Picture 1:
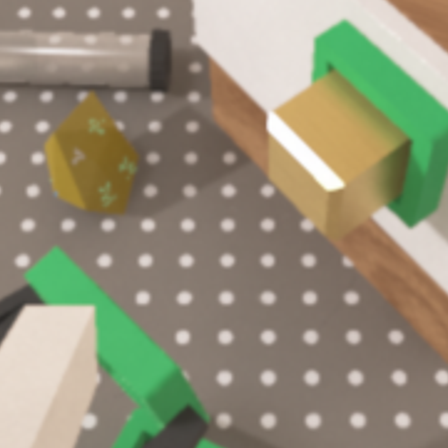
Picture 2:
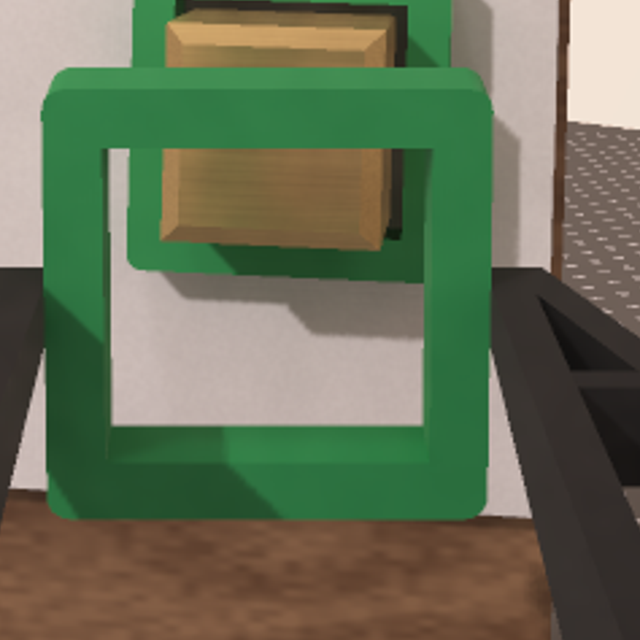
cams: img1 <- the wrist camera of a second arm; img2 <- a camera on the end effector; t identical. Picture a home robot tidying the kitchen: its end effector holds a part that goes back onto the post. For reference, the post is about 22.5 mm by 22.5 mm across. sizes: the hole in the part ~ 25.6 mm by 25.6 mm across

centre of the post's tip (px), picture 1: (296, 183)
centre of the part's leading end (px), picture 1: (136, 335)
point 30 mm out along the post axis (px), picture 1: (179, 265)
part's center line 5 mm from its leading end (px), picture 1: (117, 354)
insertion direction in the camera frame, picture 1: [0.77, -0.52, 0.37]
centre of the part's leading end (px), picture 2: (267, 275)
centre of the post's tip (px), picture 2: (270, 138)
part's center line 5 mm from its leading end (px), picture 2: (267, 294)
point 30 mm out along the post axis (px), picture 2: (237, 178)
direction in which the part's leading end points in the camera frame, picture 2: [0.00, -0.15, 0.99]
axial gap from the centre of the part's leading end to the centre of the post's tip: 43.9 mm
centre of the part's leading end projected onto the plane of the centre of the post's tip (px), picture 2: (310, 197)
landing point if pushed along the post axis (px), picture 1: (309, 211)
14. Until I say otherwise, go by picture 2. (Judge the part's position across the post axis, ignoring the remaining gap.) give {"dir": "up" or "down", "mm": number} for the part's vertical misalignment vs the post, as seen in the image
{"dir": "down", "mm": 6.0}
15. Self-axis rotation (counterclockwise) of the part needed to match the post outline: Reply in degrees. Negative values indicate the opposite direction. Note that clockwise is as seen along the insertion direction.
-1
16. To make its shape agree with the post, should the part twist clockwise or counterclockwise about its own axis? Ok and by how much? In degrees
1 deg clockwise
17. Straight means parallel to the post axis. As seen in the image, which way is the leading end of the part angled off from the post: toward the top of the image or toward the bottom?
top
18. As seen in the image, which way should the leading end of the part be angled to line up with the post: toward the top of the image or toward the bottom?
bottom
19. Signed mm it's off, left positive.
-4.1 mm
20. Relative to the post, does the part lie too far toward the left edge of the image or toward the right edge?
It lies too far toward the right edge.
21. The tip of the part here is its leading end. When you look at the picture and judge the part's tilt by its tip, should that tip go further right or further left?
The tip should go further right.
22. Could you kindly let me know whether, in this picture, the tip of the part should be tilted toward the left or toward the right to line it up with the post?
The tip should be tilted toward the right.
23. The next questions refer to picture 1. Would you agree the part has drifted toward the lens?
No
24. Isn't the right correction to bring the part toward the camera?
Yes
